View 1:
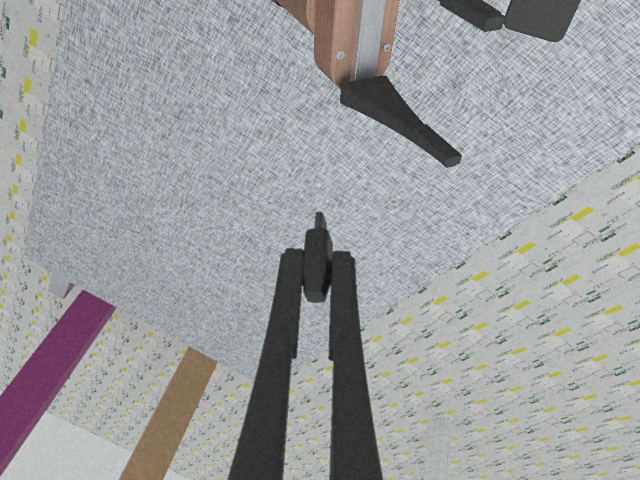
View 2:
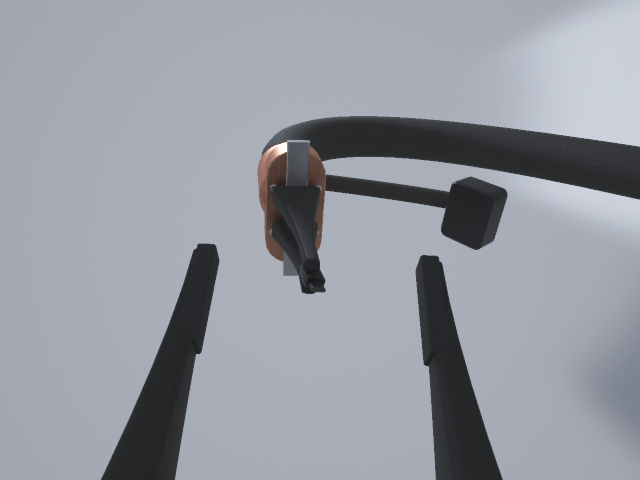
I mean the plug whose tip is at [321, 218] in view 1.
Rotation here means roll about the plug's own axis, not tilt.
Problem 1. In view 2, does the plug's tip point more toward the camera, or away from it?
toward
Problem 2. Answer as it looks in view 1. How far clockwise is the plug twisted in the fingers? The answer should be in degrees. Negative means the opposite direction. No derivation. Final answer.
-13
